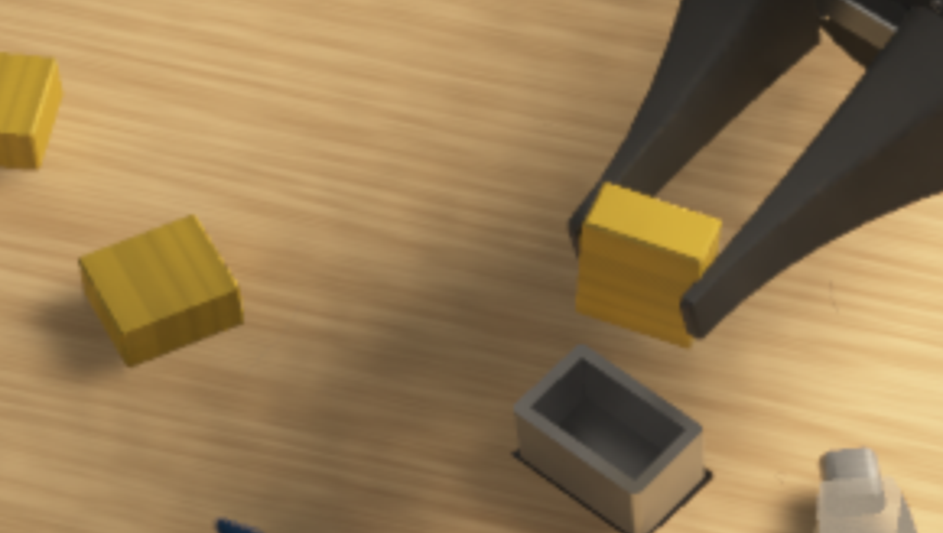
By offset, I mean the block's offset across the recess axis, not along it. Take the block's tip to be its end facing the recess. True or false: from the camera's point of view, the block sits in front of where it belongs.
False
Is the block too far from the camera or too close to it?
Too far from the camera, by 3 mm.
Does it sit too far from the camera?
Yes.
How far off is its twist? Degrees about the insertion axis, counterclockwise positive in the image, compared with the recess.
+21
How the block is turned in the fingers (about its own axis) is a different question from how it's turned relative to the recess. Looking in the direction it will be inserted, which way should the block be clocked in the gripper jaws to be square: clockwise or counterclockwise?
Clockwise
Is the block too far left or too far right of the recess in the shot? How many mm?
Right, 9 mm
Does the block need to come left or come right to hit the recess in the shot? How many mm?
Left, 9 mm
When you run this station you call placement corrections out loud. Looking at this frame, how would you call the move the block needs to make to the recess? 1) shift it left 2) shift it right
1
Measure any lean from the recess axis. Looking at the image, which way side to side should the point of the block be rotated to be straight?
Right
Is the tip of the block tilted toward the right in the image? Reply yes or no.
no
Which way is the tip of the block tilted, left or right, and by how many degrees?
Left, 6 degrees
